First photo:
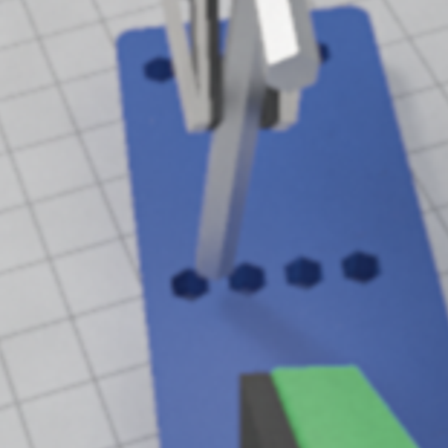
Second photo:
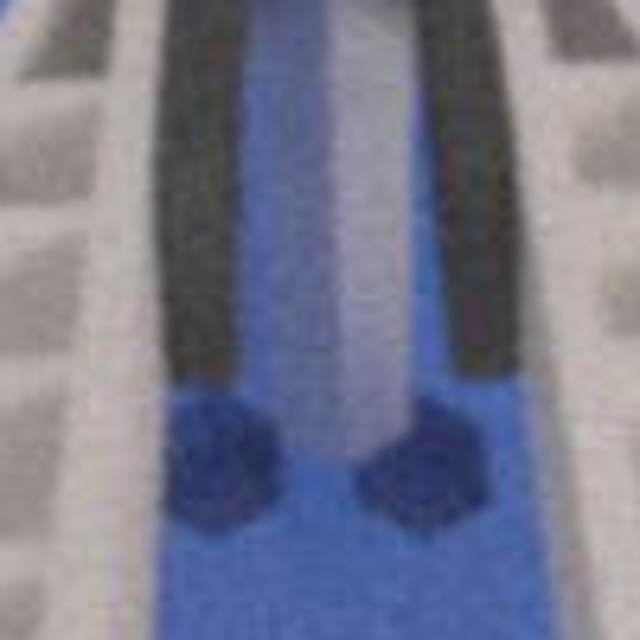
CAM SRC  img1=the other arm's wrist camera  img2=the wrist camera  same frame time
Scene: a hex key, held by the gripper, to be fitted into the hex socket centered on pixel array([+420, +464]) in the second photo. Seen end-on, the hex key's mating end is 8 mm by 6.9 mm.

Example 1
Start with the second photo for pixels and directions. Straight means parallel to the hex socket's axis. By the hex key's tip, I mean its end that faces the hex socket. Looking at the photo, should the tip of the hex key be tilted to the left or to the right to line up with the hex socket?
To the left.
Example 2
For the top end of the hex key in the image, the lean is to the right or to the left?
left
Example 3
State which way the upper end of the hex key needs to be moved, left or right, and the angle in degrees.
Right, 5 degrees
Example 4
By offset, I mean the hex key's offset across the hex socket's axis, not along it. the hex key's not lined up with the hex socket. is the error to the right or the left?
to the left
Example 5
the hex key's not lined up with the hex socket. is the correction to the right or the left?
to the right
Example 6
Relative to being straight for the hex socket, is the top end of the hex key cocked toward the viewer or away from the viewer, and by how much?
Toward the viewer, 2°
